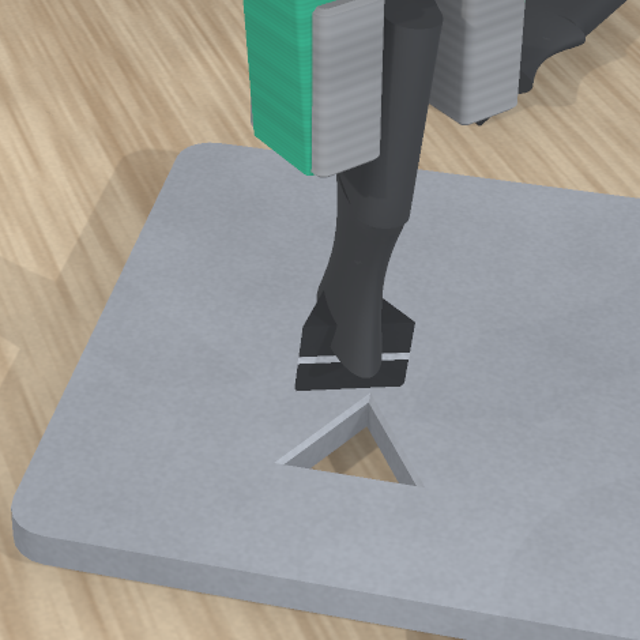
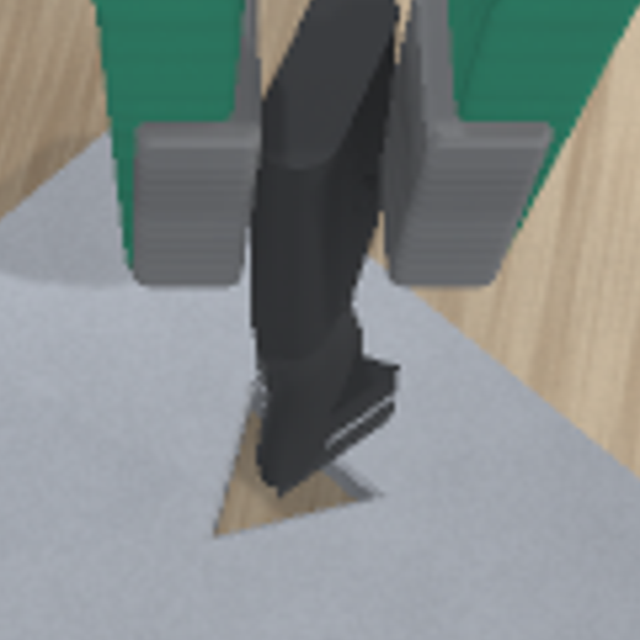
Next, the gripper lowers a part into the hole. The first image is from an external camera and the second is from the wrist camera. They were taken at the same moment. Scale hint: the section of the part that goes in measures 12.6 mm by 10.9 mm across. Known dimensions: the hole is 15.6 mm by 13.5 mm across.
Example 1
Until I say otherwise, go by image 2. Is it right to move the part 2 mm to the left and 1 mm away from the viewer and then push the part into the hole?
No. Swing the part's top 3° to the right and 2° toward the viewer, pivoting on its lower end. Roll it 22° clockwise, as seen from its top. Then make that move, and guide it straight in.
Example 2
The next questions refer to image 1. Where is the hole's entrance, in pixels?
[356, 446]
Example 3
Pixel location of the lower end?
[342, 368]
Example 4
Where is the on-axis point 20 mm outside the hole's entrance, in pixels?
[365, 309]
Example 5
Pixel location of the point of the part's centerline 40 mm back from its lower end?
[388, 63]
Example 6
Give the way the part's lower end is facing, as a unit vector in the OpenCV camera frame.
[-0.08, 0.81, 0.58]
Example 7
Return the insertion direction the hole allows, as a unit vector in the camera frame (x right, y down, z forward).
[-0.01, 0.82, 0.57]
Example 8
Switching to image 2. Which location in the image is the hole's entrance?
[280, 471]
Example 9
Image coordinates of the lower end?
[308, 432]
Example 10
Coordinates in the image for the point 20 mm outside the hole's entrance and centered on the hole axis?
[295, 371]
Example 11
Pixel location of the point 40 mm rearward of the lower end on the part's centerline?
[321, 150]
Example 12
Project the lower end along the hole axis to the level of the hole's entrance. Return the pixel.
[299, 485]
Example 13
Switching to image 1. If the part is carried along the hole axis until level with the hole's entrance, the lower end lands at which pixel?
[337, 444]
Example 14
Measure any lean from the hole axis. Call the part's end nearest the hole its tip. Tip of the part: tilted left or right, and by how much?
Left by 4°
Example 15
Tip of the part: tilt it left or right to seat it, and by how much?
Right by 4°
